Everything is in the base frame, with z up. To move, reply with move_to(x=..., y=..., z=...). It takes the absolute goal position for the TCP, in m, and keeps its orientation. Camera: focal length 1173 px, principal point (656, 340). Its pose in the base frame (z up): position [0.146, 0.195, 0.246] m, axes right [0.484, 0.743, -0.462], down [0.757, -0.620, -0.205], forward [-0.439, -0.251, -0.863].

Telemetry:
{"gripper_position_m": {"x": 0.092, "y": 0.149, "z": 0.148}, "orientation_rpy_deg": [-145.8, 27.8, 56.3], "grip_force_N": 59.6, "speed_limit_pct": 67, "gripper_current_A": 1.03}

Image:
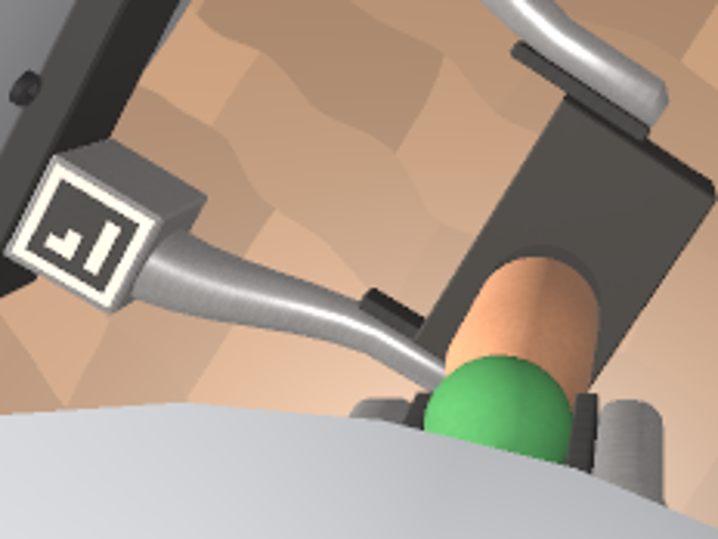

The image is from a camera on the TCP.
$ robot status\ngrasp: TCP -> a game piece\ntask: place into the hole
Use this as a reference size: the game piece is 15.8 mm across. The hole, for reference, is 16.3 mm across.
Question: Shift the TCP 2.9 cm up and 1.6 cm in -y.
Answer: move_to(x=0.092, y=0.133, z=0.177)
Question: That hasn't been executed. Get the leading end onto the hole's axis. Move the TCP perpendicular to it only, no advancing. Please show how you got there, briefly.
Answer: Now at {"x": 0.092, "y": 0.149, "z": 0.148}
Move by {"x": 0.001, "y": -0.002, "z": -0.001}
x: 0.092 + 0.001 = 0.093
y: 0.149 - 0.002 = 0.147
z: 0.148 - 0.001 = 0.147
Answer: move_to(x=0.093, y=0.147, z=0.147)
